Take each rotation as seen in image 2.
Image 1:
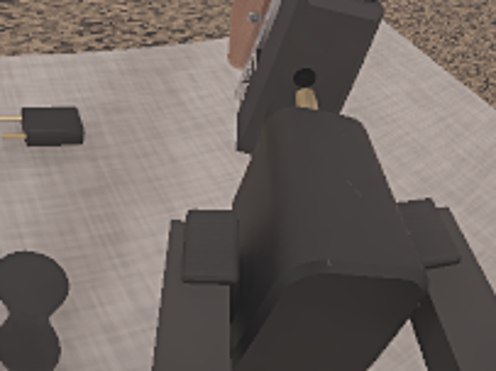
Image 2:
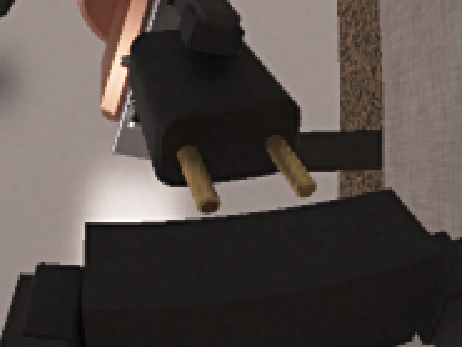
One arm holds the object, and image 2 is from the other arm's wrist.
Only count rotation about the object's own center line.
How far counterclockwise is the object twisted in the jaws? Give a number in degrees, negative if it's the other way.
15

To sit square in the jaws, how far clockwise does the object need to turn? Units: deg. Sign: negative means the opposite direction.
15

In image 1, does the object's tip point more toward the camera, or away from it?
Away
